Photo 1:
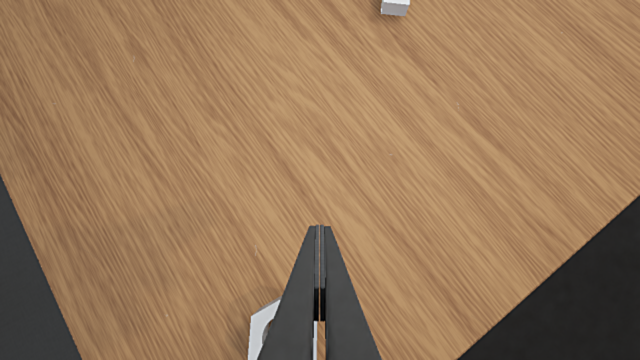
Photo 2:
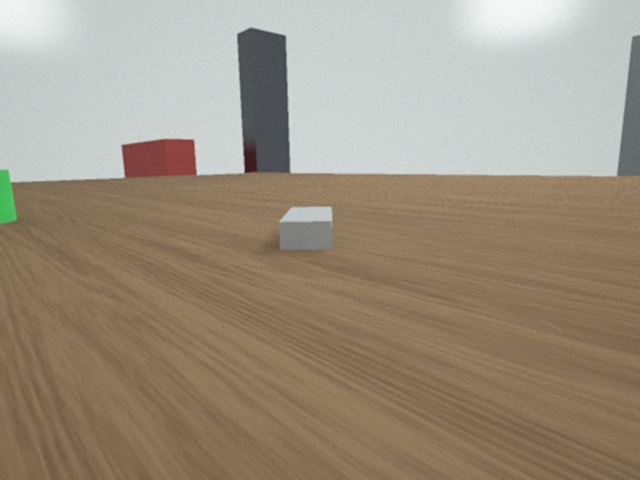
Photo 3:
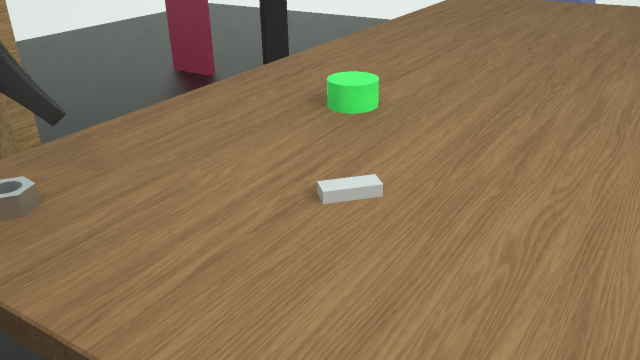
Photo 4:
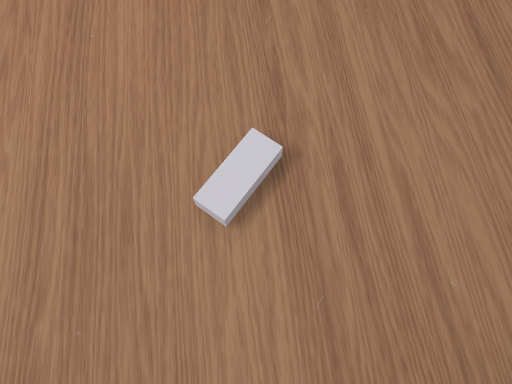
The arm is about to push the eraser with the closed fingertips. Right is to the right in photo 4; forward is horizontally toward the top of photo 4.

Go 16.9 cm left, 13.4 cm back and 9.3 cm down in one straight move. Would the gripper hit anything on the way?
Yes
